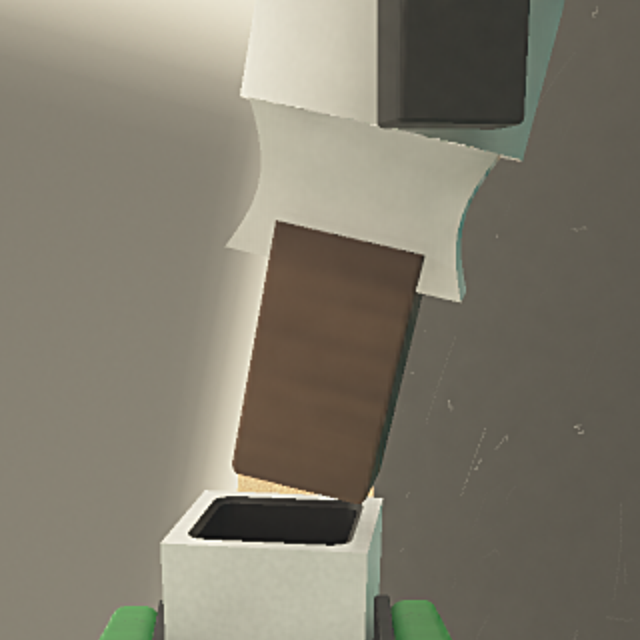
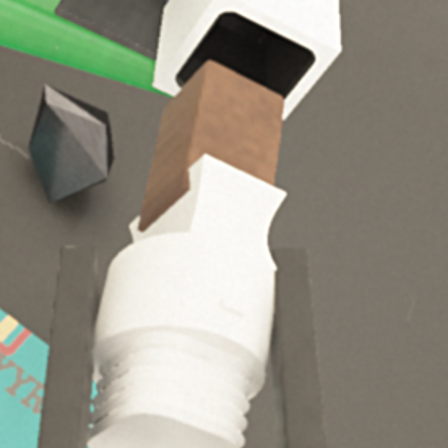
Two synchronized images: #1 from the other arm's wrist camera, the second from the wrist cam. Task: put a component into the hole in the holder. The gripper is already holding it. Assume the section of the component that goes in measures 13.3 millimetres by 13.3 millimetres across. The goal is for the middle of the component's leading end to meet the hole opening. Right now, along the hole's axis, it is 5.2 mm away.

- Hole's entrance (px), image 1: [279, 519]
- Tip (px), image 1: [307, 473]
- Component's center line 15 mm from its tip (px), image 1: [340, 319]
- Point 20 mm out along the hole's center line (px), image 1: [278, 314]
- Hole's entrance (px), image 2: [244, 69]
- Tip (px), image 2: [224, 101]
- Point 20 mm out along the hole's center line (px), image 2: [240, 160]
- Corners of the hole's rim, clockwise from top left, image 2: [226, 10], [316, 55], [261, 122], [175, 82]
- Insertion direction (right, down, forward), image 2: [0.06, -0.69, 0.72]
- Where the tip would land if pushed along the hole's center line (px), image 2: [225, 79]
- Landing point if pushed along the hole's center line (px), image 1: [307, 524]
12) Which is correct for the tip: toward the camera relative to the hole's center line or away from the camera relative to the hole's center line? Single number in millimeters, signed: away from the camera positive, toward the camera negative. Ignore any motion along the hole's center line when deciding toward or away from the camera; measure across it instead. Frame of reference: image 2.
2
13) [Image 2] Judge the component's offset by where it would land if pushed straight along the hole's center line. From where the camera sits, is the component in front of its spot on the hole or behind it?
behind
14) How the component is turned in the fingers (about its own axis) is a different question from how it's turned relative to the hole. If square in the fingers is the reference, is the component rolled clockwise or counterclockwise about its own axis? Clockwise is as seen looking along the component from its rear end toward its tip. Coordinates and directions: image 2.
Clockwise
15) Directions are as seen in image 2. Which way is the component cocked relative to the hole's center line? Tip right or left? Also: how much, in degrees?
5 degrees right
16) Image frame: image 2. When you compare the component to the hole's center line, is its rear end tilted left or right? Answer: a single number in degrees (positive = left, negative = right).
5
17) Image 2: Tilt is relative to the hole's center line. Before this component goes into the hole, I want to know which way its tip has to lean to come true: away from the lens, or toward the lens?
Away from the lens
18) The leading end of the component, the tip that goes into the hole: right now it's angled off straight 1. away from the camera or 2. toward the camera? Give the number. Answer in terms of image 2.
2
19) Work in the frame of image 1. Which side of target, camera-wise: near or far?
Near.
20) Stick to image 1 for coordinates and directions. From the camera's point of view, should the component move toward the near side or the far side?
Toward the far side.
